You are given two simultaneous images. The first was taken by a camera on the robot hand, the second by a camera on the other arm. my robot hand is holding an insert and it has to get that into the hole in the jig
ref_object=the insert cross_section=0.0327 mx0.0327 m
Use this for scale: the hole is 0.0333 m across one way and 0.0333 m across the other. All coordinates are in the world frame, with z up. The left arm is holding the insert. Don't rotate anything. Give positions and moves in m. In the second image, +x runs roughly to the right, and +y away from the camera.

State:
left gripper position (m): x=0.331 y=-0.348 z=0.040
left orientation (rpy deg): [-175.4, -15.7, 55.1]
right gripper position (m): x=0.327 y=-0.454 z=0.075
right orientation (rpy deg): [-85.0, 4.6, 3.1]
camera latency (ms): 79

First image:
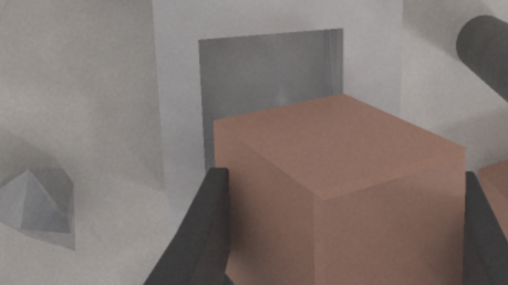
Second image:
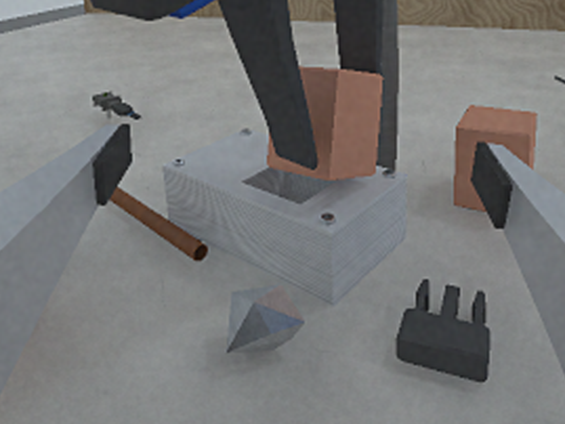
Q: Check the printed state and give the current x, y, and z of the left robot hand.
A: x=0.331 y=-0.348 z=0.040
